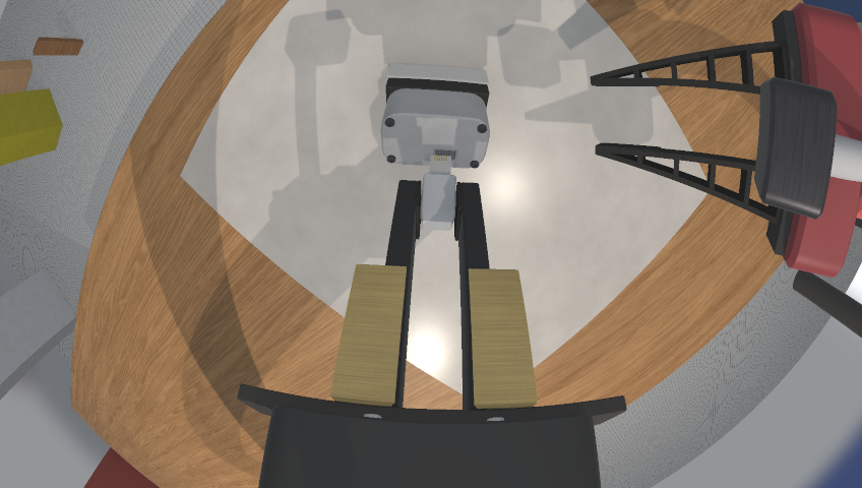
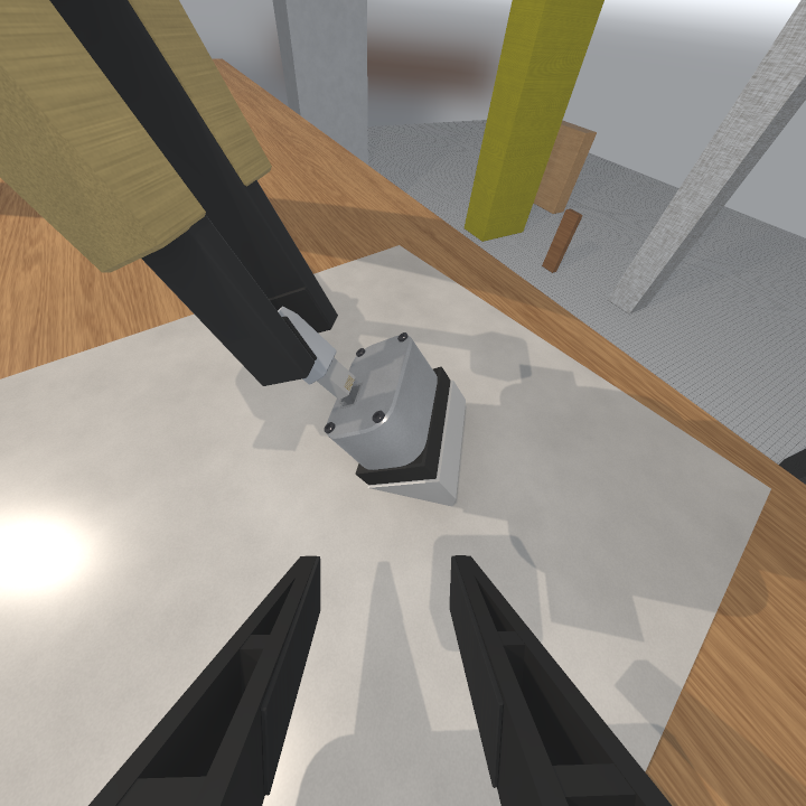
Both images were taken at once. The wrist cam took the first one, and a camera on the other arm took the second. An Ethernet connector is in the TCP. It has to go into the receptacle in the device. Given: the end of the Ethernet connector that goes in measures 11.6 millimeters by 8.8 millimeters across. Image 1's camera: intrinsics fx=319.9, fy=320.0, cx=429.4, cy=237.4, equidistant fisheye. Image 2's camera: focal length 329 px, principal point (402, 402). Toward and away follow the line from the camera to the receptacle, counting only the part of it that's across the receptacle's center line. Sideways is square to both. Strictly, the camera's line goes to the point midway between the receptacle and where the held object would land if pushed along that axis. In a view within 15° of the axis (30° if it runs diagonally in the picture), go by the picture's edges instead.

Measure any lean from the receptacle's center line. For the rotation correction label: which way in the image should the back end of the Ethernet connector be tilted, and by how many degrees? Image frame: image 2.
Right, 5°

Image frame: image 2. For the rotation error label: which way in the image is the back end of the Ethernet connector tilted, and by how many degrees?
Left, 5°

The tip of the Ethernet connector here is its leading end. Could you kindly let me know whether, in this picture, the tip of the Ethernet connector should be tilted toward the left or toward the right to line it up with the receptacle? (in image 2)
The tip should be tilted toward the left.

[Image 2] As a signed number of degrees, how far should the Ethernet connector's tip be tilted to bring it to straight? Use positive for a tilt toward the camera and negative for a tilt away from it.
-7°

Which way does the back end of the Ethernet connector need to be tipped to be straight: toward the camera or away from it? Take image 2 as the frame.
The back end needs to be tipped toward the camera.

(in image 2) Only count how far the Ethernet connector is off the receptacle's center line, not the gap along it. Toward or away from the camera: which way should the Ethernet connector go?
Toward the camera

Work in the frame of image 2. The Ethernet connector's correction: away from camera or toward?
Toward the camera.

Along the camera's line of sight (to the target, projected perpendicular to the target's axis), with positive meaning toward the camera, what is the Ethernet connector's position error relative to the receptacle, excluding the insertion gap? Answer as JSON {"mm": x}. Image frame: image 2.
{"mm": -2.7}
